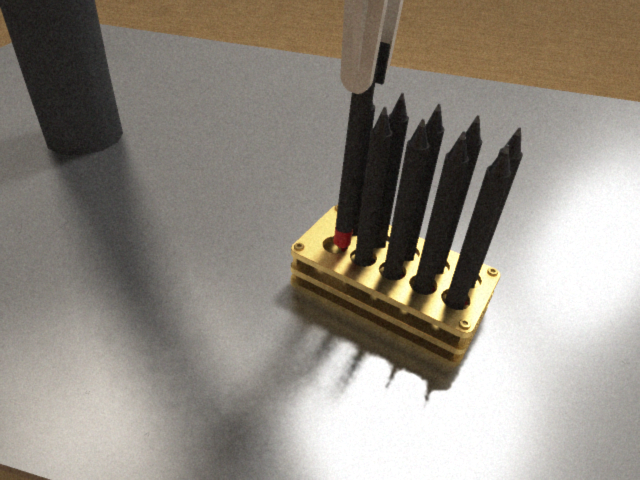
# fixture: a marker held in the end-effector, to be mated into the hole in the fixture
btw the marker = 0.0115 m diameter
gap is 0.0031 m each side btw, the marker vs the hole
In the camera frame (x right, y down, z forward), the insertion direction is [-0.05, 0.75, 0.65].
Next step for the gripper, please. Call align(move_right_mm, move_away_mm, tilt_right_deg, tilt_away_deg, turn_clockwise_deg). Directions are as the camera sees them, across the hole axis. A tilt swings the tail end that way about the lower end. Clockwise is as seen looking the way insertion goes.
align(-4.1, 2.6, -2, -1, 0)
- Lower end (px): (341, 243)
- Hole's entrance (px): (335, 244)
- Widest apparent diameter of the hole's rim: 26 px
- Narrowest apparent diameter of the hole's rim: 17 px
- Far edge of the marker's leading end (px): (342, 238)
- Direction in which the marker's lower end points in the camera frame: [-0.08, 0.77, 0.64]
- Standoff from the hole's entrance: 4.2 mm
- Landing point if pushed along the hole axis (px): (341, 247)
